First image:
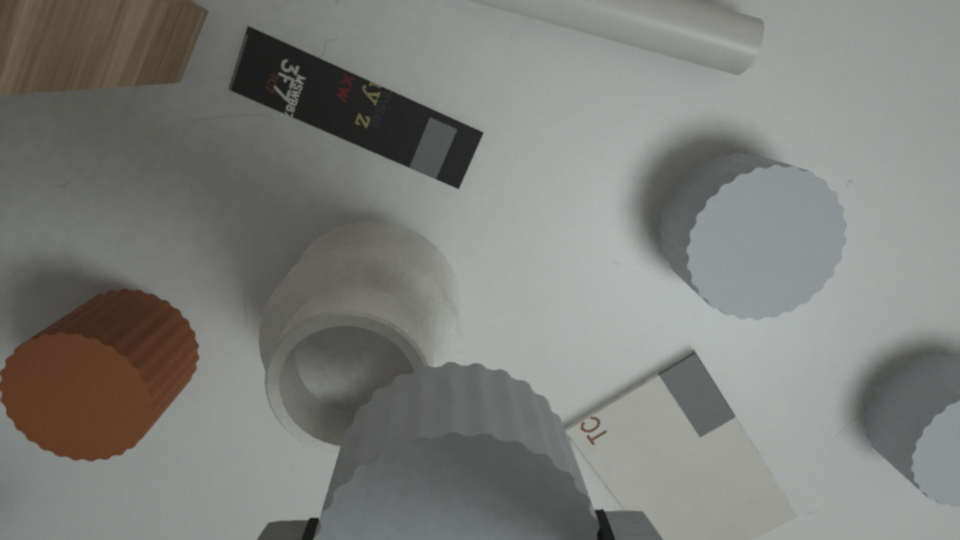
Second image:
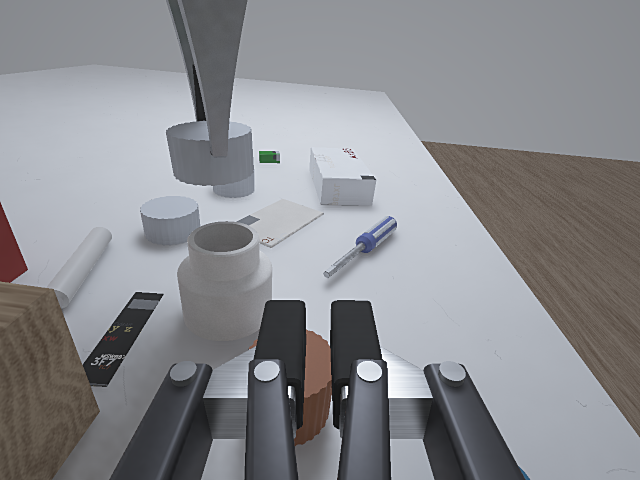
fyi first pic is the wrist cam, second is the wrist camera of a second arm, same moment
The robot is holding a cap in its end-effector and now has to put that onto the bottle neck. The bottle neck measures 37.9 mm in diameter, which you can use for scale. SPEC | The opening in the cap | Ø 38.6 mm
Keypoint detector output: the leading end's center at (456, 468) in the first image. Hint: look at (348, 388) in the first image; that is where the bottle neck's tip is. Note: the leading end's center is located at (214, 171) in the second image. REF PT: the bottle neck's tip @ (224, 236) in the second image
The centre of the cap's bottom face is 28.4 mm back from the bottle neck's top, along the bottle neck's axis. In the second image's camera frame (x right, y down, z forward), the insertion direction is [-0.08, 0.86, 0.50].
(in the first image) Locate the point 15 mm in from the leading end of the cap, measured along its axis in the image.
(457, 523)
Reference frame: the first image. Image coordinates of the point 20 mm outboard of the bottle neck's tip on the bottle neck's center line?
(332, 440)
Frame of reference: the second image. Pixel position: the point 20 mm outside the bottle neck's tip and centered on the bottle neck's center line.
(221, 203)
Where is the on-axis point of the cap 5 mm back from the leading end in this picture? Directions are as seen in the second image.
(213, 162)
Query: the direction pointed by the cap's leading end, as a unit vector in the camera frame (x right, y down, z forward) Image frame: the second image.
[-0.04, 0.86, 0.51]
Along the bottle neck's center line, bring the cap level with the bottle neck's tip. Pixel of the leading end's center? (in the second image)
(218, 216)
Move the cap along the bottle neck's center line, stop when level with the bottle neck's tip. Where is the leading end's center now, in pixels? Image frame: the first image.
(455, 390)
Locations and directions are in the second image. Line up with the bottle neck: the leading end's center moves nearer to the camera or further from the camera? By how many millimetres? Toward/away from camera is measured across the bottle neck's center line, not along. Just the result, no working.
nearer, 24.1 mm
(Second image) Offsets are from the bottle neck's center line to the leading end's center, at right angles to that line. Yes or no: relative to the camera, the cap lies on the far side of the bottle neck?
Yes
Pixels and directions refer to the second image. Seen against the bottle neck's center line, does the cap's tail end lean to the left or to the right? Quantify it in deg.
left, 3°
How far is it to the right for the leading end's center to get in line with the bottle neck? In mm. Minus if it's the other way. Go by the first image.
-24.1
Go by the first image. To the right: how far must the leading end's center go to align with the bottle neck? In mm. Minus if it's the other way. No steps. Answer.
-24.1
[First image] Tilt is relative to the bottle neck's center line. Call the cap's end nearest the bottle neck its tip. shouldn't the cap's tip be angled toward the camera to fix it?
yes
